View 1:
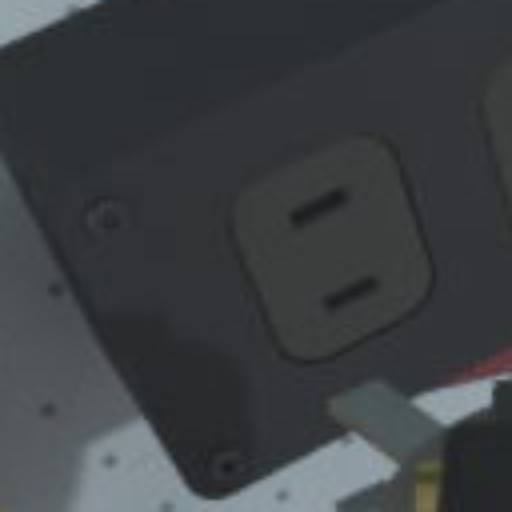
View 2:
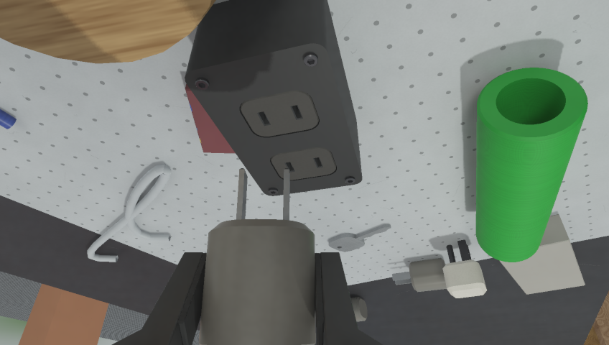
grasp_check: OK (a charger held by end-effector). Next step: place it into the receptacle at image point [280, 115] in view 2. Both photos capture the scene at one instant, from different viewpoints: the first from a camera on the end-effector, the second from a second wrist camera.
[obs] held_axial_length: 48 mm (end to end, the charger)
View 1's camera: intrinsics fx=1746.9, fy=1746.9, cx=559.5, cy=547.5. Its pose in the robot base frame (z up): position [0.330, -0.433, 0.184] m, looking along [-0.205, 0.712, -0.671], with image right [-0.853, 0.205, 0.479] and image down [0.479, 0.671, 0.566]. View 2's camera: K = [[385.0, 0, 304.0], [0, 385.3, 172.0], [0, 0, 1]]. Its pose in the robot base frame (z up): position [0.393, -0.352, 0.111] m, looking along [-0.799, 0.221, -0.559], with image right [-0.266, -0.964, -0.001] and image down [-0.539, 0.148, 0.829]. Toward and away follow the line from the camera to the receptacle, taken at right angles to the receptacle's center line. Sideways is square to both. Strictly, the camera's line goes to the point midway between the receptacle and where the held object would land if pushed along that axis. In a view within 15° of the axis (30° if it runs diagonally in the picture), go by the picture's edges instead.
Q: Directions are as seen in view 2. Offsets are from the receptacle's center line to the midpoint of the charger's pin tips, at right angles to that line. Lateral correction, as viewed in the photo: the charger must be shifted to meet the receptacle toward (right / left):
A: Right

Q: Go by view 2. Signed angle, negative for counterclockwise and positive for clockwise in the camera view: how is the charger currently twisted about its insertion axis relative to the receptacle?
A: 15°

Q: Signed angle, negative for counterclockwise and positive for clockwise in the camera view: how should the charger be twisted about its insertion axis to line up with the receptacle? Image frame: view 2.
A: -15°

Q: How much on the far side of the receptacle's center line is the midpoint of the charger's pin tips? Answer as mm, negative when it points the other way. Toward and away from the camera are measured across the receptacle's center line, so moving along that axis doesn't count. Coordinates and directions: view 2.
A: -12

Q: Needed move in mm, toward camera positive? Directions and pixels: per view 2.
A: -12 mm

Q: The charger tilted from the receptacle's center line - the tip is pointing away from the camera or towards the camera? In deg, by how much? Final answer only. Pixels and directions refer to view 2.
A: towards, 13°

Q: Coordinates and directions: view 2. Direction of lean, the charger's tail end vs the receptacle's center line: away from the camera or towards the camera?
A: away
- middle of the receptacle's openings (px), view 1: (336, 252)
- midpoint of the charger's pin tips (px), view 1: (354, 445)
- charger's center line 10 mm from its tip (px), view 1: (414, 491)
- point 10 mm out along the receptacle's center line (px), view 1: (371, 292)
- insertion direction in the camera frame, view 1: [-0.48, -0.57, 0.67]
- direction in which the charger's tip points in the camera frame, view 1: [-0.66, -0.49, 0.57]
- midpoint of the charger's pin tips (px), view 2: (265, 171)
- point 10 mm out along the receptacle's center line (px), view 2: (279, 137)
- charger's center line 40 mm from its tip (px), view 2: (259, 317)
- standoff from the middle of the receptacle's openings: 33 mm
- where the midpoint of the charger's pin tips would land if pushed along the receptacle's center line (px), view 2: (270, 91)
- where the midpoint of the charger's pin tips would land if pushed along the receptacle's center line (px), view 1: (239, 294)
